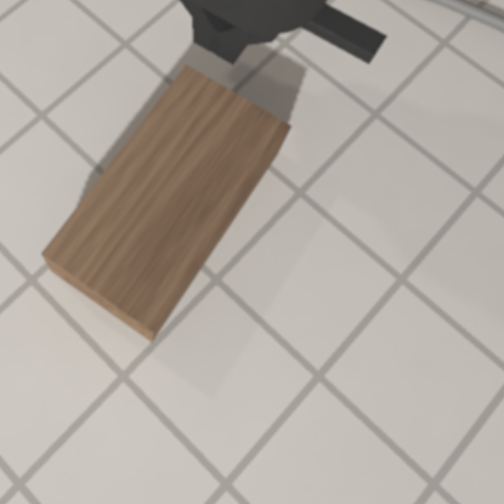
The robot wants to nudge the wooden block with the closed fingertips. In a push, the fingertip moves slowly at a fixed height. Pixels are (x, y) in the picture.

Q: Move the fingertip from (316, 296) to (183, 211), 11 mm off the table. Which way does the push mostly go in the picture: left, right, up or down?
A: left

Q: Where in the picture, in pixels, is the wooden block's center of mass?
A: (169, 199)

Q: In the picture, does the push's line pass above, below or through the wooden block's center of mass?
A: Through it

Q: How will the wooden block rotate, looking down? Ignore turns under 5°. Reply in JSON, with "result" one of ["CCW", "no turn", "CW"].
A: {"result": "no turn"}
